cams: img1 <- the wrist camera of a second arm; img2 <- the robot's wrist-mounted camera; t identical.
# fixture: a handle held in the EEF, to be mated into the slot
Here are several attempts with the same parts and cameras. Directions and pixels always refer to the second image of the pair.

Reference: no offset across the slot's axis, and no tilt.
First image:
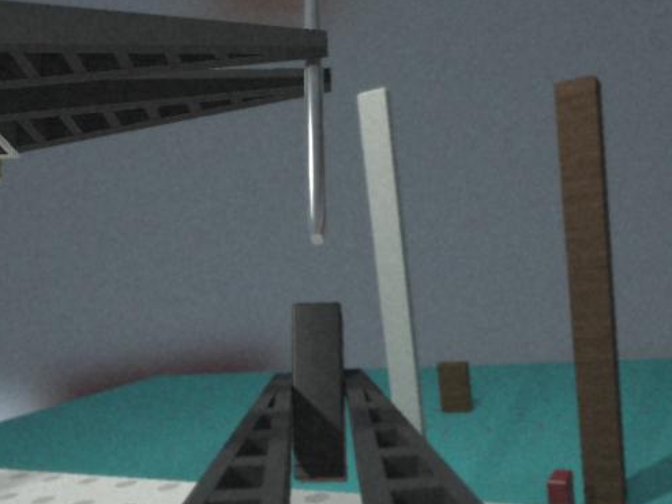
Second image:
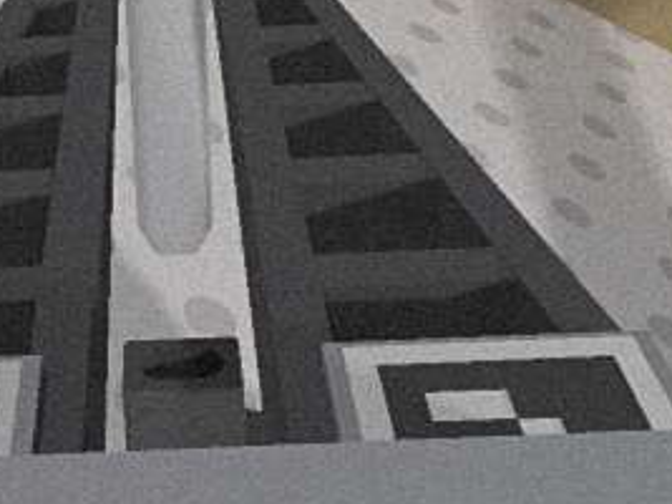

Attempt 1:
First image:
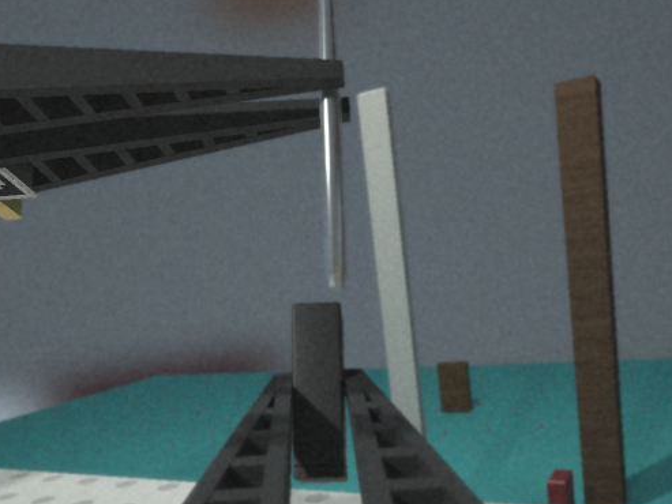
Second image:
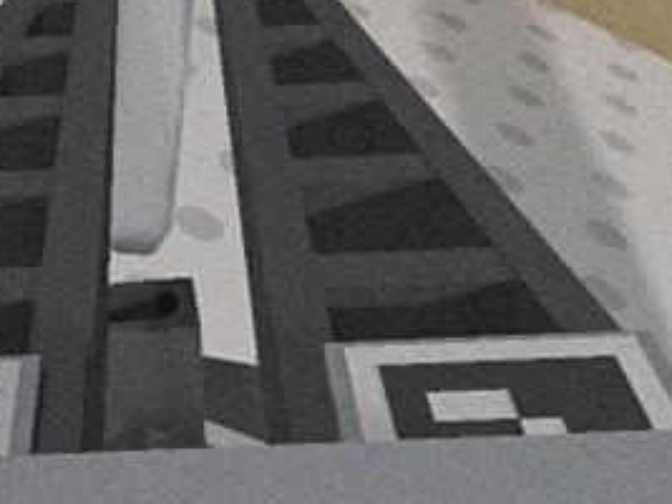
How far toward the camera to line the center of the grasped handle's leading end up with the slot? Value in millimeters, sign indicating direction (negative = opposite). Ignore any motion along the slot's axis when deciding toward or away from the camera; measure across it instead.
5
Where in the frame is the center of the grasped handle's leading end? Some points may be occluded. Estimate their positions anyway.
(133, 248)
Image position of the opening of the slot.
(135, 305)
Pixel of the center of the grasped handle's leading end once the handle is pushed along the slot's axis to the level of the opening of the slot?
(135, 283)
